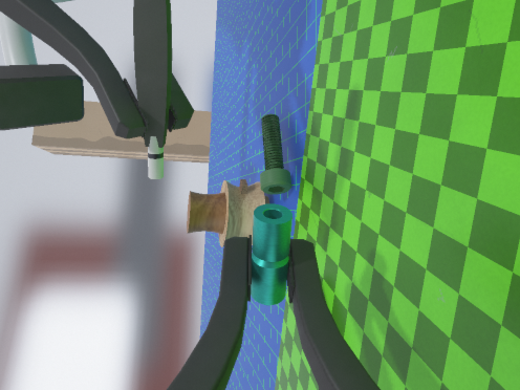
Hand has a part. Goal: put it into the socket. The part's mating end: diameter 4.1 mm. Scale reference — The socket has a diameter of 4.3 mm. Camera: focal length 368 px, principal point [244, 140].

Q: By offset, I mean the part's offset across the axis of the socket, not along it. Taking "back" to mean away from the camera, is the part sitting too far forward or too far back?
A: too far back
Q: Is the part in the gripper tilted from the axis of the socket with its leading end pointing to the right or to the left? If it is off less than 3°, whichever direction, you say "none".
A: none
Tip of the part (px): [156, 176]
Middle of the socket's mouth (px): [273, 213]
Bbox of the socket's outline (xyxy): [263, 208, 282, 218]
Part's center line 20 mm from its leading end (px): [154, 103]
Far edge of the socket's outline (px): [271, 208]
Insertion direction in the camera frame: [-0.03, 0.94, 0.34]
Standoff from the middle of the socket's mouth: 0 mm
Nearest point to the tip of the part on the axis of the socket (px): [273, 212]
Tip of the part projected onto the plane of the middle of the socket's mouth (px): [156, 177]
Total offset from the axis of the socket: 35 mm
